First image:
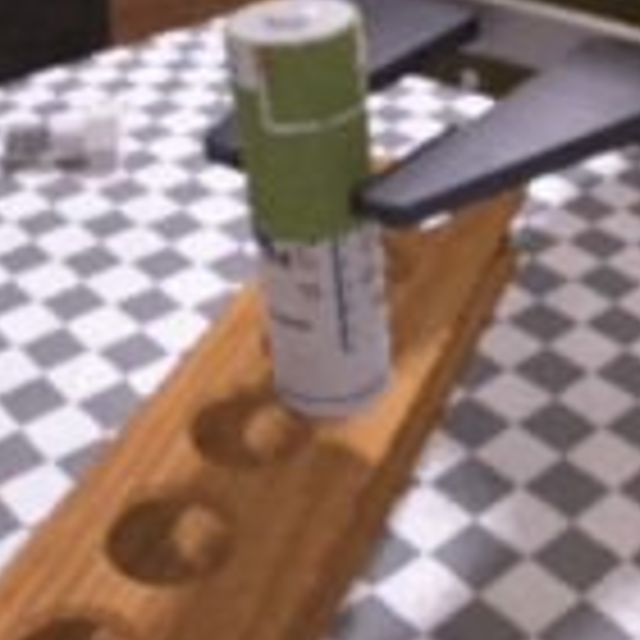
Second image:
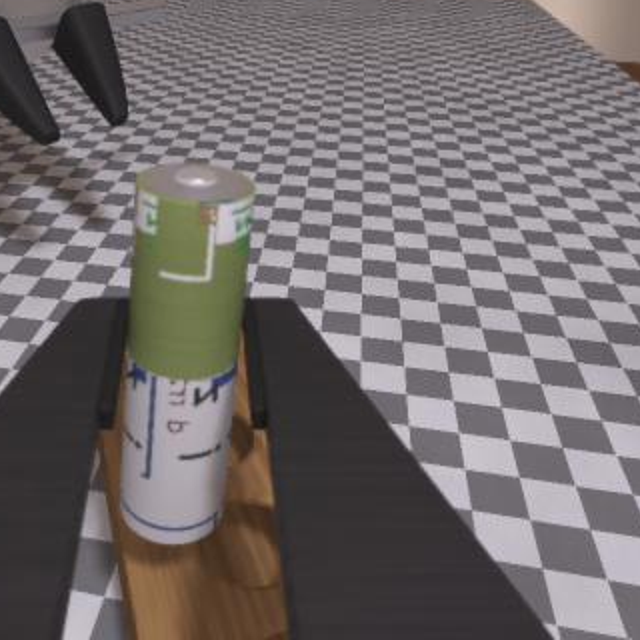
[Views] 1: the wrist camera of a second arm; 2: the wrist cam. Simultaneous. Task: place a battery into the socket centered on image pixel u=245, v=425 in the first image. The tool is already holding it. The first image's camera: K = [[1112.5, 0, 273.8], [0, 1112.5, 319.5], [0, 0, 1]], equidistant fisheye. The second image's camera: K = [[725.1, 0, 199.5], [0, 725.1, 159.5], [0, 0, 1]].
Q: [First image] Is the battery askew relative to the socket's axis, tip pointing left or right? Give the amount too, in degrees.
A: right, 6°
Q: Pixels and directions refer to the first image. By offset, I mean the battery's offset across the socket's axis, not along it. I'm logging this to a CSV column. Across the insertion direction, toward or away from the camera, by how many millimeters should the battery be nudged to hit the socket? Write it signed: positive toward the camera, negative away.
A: -5.9
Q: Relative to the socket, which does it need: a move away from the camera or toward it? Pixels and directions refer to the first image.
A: away
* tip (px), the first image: (333, 380)
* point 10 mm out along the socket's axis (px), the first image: (244, 385)
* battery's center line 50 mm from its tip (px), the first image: (304, 135)
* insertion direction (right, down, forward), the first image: [0.02, 0.82, 0.58]
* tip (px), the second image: (171, 504)
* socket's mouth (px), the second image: (249, 535)
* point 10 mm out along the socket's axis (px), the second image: (250, 500)
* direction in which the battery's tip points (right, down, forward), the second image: [-0.07, 0.95, 0.31]
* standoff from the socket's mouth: 15.5 mm
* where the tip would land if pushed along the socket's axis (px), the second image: (172, 559)
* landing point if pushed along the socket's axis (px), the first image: (332, 443)
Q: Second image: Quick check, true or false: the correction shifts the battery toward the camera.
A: False
